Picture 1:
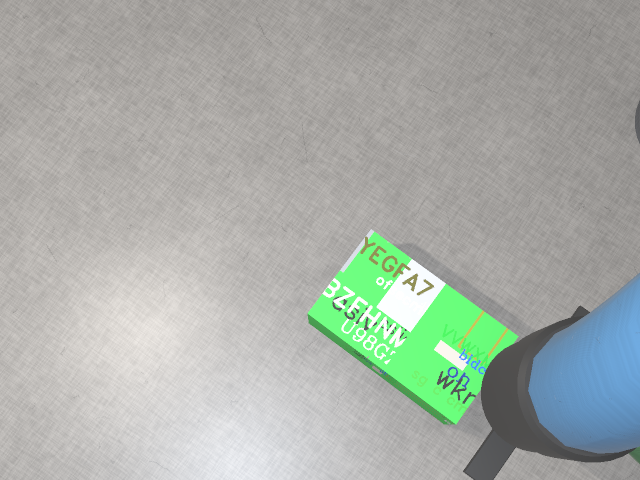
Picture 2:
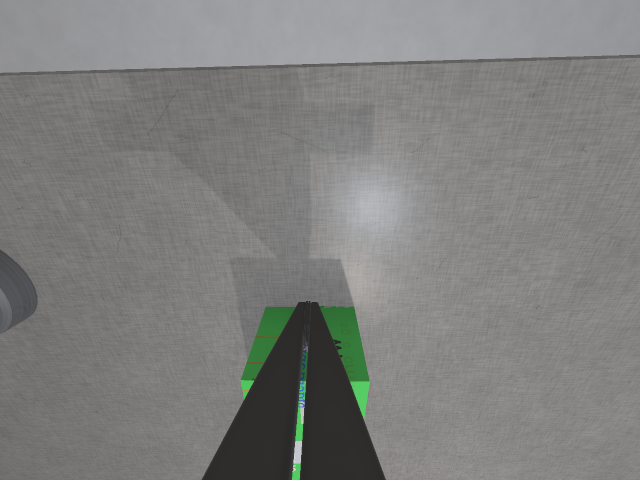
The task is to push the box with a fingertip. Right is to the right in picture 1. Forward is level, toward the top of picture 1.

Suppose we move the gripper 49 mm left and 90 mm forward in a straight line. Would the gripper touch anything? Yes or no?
Yes
